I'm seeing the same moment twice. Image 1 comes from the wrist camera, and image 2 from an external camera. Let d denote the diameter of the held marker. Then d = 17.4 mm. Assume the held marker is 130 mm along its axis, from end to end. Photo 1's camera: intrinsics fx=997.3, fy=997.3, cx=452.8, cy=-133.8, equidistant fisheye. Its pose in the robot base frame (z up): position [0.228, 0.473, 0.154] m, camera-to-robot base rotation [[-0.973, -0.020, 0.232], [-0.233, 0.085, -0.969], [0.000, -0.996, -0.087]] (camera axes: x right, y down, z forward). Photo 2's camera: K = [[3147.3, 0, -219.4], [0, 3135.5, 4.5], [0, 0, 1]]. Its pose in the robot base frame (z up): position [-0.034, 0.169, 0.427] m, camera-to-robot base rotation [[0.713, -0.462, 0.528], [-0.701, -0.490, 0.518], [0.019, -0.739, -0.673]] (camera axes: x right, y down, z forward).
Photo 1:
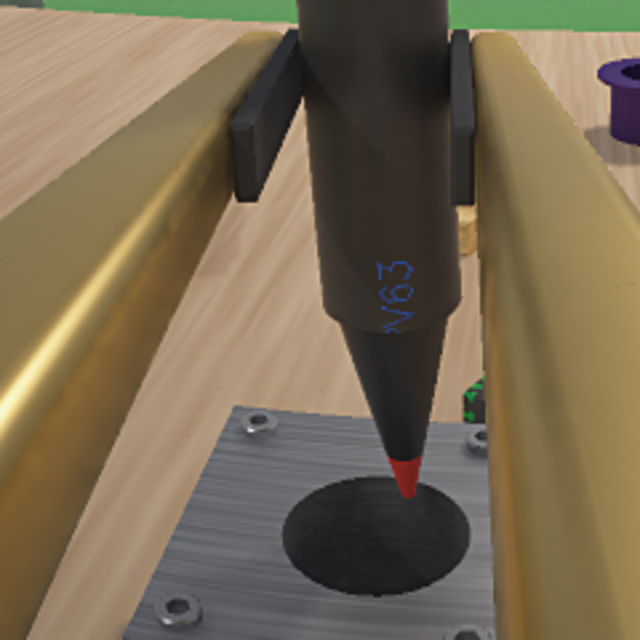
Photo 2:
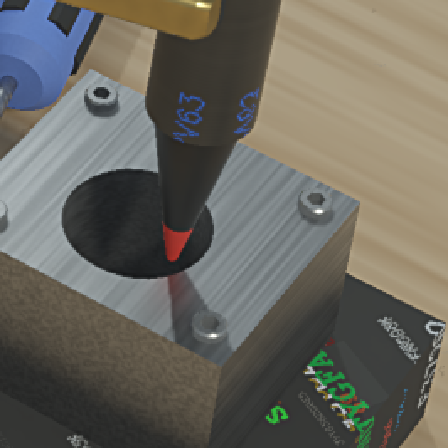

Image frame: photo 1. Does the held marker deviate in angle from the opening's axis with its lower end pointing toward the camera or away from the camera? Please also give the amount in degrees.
Toward, 1.1 degrees

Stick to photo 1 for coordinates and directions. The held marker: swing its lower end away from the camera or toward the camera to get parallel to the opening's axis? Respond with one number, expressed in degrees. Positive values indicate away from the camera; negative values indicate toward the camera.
1.1

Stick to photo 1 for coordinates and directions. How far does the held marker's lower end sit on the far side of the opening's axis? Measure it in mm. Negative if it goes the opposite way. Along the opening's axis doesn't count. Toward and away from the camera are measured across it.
7.9

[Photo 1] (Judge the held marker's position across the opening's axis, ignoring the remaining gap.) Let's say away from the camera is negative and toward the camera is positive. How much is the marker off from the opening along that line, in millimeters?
-7.9 mm

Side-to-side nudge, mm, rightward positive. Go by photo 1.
-4.6 mm

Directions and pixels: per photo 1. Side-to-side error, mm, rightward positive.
4.6 mm

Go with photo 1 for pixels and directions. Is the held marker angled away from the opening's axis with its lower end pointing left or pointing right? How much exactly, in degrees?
Right, 2.4 degrees

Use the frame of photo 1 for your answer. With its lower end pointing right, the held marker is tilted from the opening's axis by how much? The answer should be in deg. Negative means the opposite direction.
2.4
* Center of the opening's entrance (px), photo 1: (376, 532)
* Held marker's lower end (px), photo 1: (408, 494)
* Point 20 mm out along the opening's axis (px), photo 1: (370, 418)
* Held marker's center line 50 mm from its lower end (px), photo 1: (383, 172)
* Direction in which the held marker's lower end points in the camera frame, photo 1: [0.04, 1.00, 0.07]
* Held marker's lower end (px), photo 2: (171, 256)
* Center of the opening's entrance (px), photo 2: (137, 222)
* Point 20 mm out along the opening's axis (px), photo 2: (149, 135)
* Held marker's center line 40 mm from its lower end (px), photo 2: (207, 72)
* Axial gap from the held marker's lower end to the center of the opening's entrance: 0.2 mm
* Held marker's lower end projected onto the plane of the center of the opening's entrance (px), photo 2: (171, 257)
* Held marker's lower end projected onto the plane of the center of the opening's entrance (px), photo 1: (408, 495)
